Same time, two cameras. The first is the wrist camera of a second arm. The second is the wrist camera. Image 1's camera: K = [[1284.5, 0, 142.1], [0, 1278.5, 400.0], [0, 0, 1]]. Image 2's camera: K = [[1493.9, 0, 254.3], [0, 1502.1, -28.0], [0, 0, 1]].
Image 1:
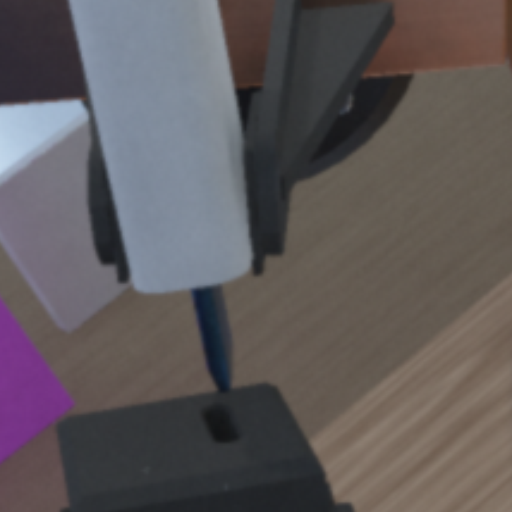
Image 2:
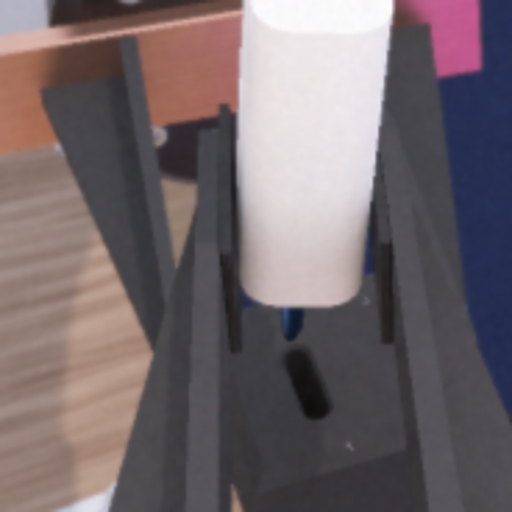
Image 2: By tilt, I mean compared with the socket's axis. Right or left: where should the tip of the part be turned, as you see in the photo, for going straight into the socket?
right

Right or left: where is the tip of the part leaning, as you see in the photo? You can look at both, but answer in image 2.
left

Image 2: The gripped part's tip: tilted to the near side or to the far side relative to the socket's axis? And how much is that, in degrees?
0°

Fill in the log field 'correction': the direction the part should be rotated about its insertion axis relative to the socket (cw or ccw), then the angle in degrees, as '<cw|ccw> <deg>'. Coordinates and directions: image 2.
ccw 15

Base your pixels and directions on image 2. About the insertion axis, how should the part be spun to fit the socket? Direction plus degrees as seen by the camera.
CCW 15°

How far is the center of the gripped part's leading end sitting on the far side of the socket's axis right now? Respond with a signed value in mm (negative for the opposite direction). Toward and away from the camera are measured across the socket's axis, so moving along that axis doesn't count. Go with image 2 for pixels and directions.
3.3
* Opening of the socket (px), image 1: (220, 422)
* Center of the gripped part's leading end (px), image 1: (226, 381)
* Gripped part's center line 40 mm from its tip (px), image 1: (159, 58)
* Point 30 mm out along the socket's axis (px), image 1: (195, 197)
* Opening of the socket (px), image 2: (306, 381)
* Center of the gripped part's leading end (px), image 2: (289, 320)
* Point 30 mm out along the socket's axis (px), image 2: (297, 209)
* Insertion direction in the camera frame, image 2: [0.05, 0.78, 0.62]
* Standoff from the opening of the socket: 7.3 mm
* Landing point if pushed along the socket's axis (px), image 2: (291, 358)
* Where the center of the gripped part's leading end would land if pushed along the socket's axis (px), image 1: (231, 434)

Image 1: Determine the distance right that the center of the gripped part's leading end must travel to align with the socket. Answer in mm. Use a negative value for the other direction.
-1.2

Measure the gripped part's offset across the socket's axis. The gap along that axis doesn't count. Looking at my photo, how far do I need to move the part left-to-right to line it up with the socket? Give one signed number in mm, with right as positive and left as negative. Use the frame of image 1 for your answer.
-1.2 mm
